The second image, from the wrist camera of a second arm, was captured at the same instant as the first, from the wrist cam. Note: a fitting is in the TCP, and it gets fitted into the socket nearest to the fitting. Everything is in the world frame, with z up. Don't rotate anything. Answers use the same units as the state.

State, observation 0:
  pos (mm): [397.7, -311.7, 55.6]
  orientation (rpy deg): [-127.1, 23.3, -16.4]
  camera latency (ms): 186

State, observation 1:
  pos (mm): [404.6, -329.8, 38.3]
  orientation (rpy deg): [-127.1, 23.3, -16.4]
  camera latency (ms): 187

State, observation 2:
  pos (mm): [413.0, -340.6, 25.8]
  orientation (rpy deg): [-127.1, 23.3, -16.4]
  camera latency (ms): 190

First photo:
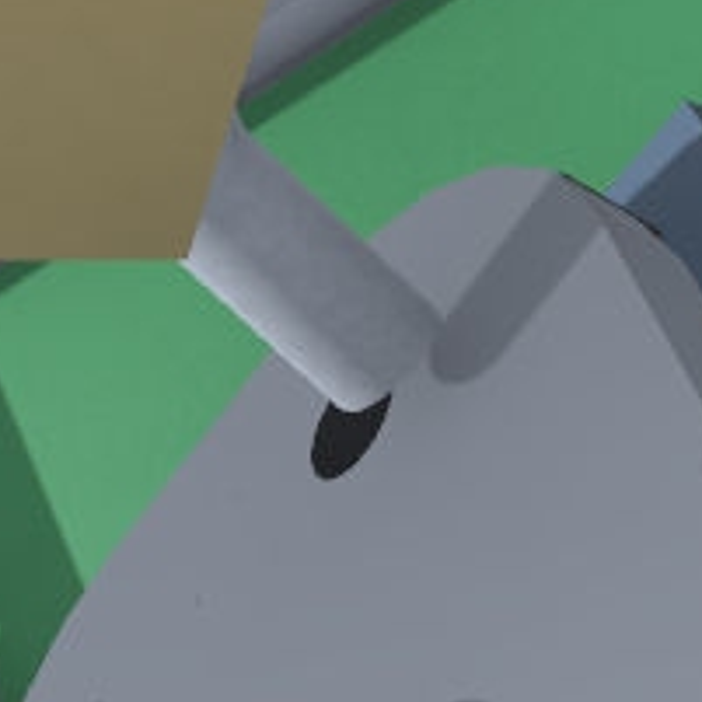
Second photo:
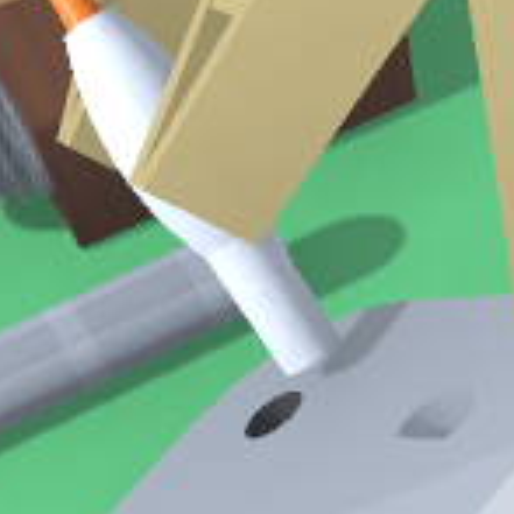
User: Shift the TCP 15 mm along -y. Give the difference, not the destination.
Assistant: [0.0, -15.0, 0.0]

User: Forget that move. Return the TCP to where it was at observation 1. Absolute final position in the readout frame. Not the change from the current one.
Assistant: [404.6, -329.8, 38.3]
